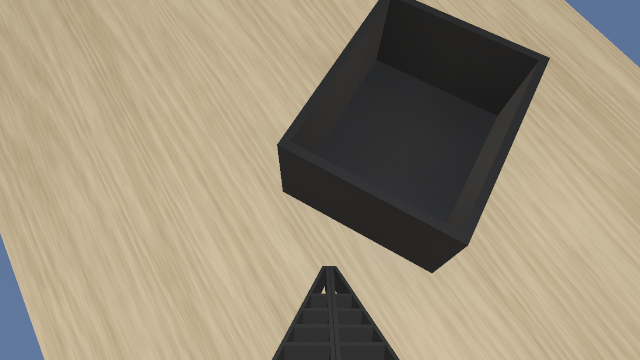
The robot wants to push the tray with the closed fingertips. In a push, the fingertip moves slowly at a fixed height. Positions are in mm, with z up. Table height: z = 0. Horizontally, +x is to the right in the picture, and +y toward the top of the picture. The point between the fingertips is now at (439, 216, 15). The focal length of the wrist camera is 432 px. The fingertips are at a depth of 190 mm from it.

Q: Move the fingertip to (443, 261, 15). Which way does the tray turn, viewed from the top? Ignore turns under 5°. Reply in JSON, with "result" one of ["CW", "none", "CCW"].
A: {"result": "CW"}

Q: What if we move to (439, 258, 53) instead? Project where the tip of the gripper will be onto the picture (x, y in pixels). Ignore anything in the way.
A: (333, 149)

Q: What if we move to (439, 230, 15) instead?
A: (328, 245)

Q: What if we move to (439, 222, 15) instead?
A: (328, 261)

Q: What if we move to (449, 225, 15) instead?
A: (352, 255)

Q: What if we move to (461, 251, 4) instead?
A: (373, 210)

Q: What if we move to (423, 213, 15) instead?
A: (292, 283)
